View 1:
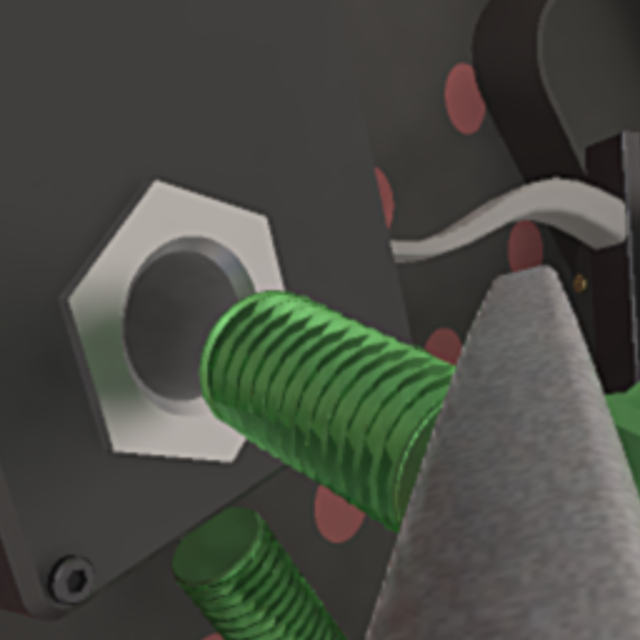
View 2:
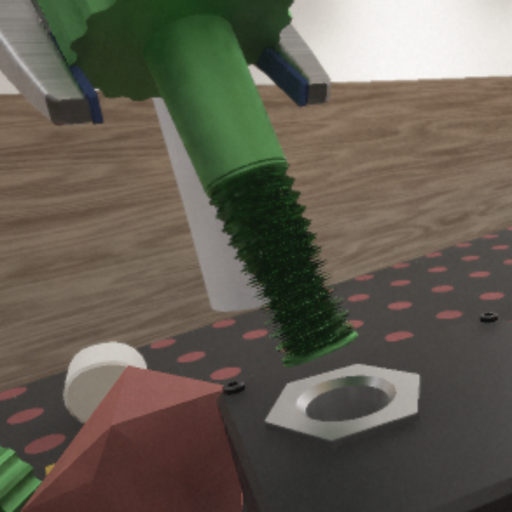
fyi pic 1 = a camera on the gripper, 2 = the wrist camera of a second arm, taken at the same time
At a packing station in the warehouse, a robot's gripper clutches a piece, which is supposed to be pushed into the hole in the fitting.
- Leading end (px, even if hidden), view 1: [262, 358]
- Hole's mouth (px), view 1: [195, 326]
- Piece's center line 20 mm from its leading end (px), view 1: [349, 406]
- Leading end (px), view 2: [321, 351]
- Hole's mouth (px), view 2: [346, 396]
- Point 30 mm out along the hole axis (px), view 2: [326, 278]
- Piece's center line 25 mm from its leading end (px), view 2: [278, 252]
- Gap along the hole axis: 0.0128 m
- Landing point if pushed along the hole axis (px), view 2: [330, 399]
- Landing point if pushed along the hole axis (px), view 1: [196, 355]
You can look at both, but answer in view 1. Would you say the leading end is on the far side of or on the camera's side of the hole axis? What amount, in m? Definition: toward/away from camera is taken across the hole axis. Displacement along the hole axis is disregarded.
Far side, 0.0004 m
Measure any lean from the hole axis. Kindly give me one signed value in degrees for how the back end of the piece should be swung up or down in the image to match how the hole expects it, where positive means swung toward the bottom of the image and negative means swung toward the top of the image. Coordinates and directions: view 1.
-14.9°
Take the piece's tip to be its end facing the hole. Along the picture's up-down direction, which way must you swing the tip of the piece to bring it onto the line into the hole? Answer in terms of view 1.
Downward
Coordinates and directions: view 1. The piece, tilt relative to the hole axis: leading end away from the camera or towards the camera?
Away
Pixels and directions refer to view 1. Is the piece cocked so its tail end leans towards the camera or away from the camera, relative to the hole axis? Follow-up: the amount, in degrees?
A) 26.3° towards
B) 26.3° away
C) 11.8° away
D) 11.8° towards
D
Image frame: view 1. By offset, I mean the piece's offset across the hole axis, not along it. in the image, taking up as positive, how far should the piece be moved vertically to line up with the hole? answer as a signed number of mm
+4.0 mm
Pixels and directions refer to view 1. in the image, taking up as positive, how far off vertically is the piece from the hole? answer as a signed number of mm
-4.0 mm
